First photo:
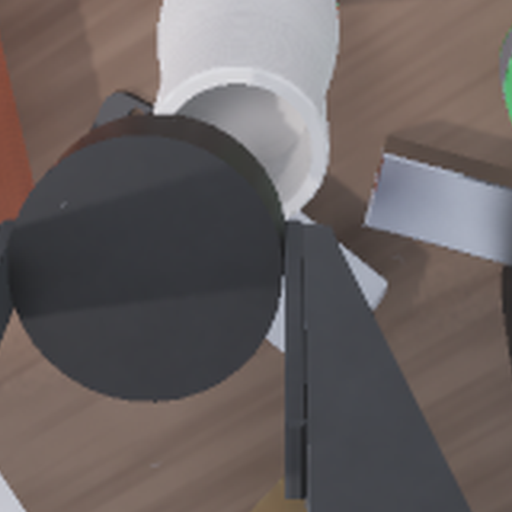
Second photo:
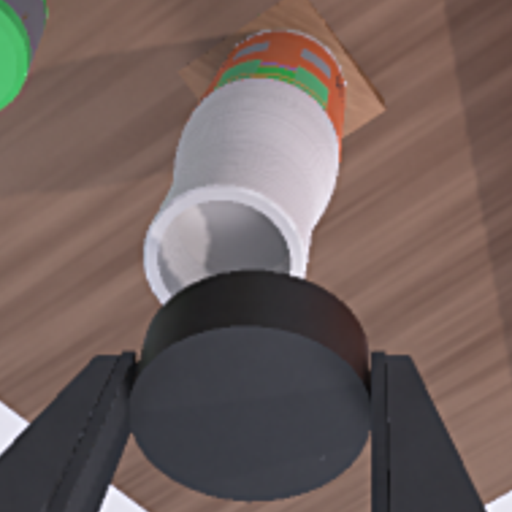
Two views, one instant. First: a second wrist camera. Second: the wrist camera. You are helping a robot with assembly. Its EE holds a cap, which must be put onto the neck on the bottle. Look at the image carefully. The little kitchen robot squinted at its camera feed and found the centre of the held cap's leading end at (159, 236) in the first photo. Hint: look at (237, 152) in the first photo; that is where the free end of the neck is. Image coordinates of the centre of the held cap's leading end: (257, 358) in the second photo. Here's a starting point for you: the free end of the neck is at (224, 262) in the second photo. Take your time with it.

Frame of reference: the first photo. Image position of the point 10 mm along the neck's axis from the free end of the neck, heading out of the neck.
(234, 184)

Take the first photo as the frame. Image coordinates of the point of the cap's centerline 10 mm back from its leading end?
(147, 265)

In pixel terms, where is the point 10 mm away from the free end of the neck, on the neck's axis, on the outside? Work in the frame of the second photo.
(215, 289)

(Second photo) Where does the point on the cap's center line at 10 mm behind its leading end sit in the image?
(252, 410)

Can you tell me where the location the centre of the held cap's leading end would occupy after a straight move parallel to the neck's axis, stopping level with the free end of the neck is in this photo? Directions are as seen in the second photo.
(275, 273)

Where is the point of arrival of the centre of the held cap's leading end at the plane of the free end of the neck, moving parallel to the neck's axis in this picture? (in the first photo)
(180, 139)

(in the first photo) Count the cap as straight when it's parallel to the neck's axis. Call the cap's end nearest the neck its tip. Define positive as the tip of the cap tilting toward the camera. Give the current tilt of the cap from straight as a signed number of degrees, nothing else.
-11

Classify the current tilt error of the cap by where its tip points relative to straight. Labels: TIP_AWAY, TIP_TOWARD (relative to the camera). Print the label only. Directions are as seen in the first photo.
TIP_AWAY

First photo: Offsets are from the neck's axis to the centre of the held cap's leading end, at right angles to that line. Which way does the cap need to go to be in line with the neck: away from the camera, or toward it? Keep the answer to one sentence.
It needs to go away from the camera.

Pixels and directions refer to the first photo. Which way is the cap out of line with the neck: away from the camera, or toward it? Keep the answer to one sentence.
It is out of line toward the camera.

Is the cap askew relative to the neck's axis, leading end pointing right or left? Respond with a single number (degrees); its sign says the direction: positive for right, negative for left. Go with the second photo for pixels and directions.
-5

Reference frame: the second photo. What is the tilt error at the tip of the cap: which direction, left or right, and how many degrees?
Left, 5°
